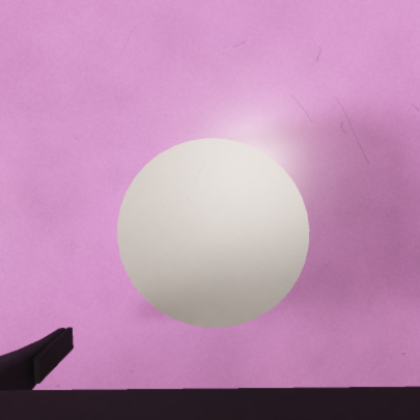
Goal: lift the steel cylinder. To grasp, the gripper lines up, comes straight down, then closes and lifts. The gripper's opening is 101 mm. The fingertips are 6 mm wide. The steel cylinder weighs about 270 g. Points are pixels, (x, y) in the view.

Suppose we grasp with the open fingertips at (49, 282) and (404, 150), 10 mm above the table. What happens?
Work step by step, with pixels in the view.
Way in: clear.
The fingers overlap it by 11 mm from their tips.
Width at the pads: 45 mm
Once gripped, the pads press on it head-on.
Weight: about 270 g
Center of mass: (217, 227), 2 mm horizontally from the middle of where it's gripped
The pads can hold that.
Answer: It's held firmly, and lifts cleanly.
